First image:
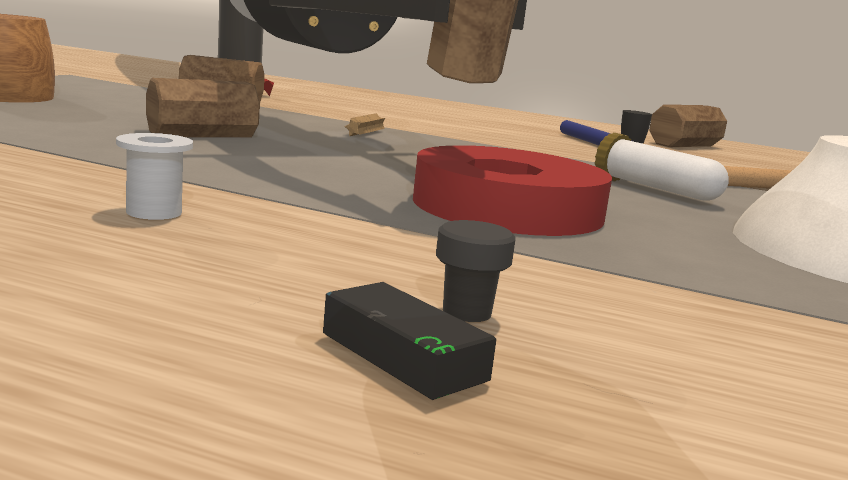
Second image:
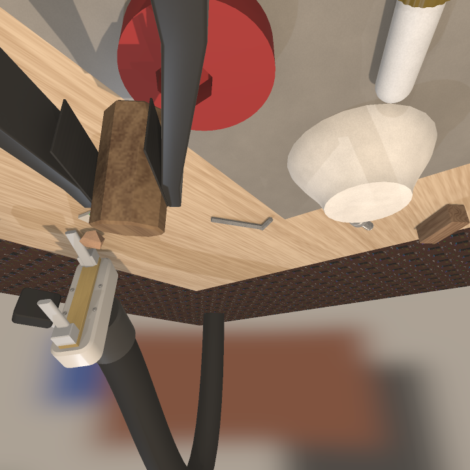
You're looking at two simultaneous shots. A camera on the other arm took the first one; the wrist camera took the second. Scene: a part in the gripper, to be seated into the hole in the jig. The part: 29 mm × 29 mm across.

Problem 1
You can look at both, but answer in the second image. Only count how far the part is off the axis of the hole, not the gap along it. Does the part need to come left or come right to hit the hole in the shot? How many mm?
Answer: Right, 19 mm

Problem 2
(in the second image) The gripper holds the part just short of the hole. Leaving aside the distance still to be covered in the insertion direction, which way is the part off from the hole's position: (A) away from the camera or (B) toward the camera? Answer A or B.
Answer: B

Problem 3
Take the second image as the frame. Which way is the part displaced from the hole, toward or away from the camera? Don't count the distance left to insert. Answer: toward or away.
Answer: toward

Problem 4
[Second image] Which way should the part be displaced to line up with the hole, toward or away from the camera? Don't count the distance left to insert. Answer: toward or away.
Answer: away

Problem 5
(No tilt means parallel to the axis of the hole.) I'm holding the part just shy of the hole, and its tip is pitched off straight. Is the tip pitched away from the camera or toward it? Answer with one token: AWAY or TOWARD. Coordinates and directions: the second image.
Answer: TOWARD

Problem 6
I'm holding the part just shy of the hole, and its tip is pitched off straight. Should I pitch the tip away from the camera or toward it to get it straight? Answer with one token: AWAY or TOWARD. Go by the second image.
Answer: AWAY
